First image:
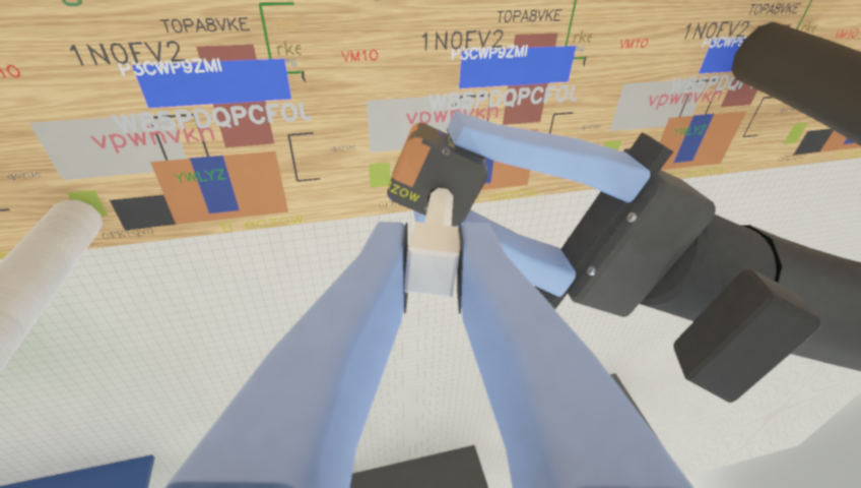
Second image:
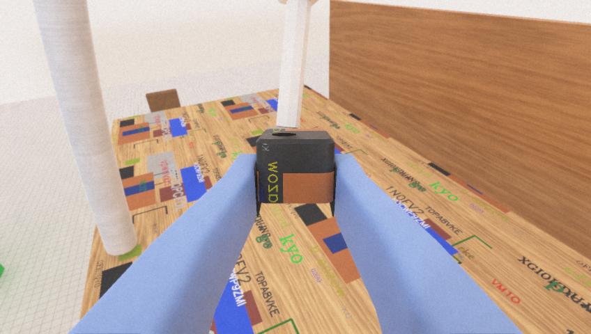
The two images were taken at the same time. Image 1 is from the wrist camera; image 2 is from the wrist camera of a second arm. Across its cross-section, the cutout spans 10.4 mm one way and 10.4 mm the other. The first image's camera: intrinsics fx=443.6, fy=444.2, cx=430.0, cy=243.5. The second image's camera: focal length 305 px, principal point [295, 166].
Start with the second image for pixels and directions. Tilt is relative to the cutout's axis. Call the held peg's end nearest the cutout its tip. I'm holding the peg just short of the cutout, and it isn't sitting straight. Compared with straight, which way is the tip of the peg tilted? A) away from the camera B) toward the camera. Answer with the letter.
B

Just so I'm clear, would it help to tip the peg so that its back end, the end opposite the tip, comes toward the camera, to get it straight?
Yes

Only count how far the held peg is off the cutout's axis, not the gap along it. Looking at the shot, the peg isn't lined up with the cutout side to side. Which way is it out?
Right

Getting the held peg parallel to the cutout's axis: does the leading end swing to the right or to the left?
Right

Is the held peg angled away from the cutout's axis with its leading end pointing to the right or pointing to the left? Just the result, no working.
Left
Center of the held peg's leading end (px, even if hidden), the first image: [441, 198]
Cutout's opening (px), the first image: [440, 199]
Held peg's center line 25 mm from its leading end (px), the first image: [438, 218]
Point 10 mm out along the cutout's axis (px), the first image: [439, 208]
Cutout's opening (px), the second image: [283, 134]
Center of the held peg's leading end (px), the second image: [287, 127]
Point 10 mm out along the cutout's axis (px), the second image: [283, 110]
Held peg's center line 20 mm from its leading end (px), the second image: [292, 78]
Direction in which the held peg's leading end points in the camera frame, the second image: [-0.10, 0.98, 0.16]
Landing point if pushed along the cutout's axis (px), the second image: [287, 134]
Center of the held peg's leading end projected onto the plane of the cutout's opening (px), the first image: [441, 196]
